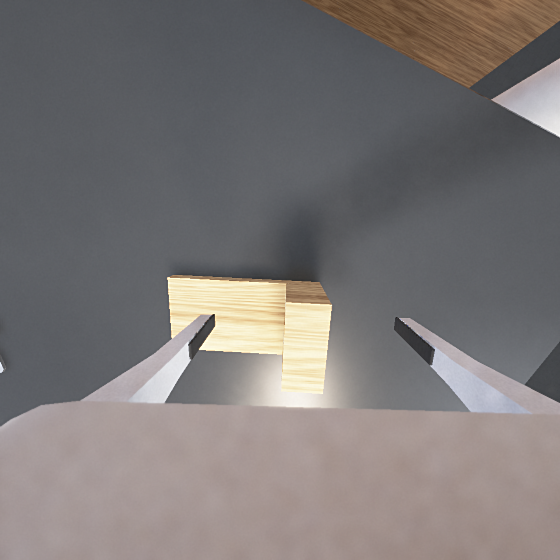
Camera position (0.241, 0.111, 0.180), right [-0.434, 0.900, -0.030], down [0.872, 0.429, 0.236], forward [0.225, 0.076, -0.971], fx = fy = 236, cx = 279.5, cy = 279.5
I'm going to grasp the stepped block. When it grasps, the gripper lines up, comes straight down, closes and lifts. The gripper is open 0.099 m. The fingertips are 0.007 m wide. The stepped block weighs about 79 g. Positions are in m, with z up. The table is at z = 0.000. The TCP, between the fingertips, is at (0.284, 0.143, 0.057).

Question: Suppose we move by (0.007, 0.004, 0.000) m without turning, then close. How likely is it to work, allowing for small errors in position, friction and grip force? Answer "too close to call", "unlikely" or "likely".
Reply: unlikely

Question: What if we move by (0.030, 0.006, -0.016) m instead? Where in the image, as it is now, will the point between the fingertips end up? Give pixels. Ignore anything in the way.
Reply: (289, 354)

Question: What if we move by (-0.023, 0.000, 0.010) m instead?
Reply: (326, 289)

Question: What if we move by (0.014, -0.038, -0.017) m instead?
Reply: (237, 303)

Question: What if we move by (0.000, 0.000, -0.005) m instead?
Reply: (303, 318)
